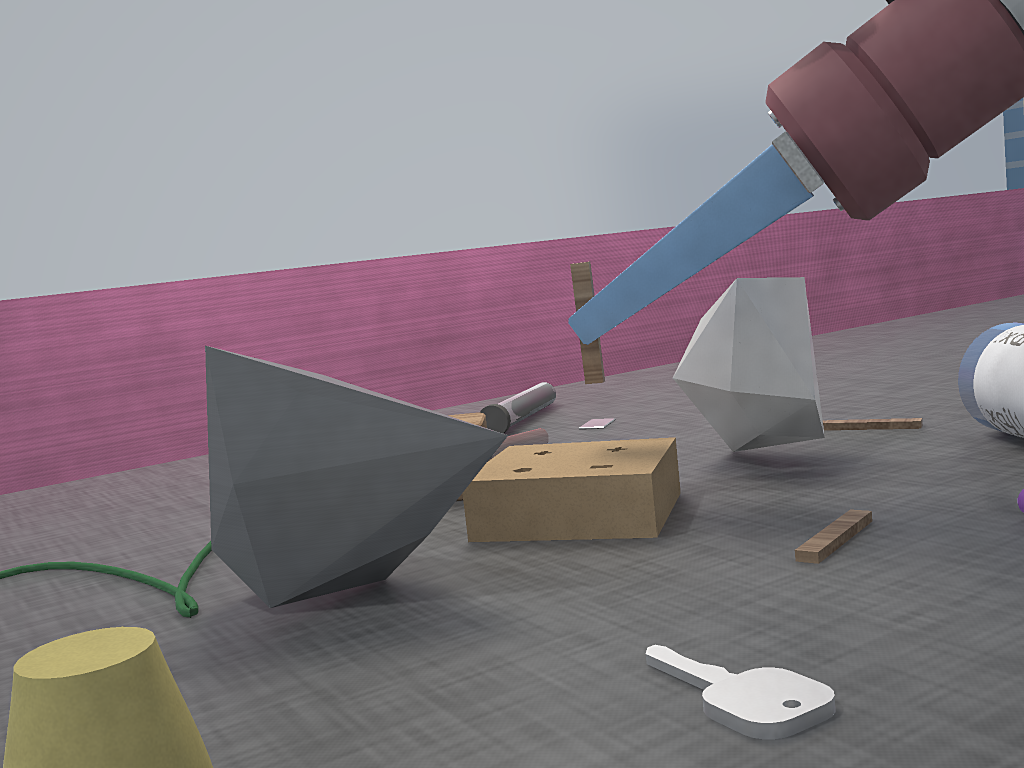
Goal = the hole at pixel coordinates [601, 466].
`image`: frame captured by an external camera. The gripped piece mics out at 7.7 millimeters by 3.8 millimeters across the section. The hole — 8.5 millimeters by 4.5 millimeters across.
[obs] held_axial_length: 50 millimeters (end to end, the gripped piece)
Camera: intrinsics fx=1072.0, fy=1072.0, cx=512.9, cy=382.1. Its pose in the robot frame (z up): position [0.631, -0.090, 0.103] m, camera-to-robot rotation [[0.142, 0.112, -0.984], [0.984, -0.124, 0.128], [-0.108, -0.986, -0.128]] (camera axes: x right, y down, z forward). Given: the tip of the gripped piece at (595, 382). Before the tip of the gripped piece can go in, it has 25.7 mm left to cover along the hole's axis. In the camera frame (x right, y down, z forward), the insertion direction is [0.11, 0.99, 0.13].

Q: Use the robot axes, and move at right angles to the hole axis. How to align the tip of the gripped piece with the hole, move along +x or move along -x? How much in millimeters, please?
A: +x, 43.8 mm
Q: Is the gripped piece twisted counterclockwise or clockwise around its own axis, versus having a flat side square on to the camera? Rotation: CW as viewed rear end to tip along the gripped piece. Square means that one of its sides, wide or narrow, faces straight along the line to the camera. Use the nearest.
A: Clockwise
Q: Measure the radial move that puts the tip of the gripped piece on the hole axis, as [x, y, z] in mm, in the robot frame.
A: [43.8, -9.9, 0.0]
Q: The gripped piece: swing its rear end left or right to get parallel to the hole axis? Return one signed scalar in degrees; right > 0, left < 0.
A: 1.4
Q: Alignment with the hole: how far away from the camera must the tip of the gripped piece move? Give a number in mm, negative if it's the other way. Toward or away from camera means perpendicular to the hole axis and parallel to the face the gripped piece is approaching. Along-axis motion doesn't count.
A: -44.9
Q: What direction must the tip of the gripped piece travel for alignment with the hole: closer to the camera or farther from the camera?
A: Closer
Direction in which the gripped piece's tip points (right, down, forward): [0.13, 0.98, 0.12]
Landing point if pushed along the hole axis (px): (601, 443)
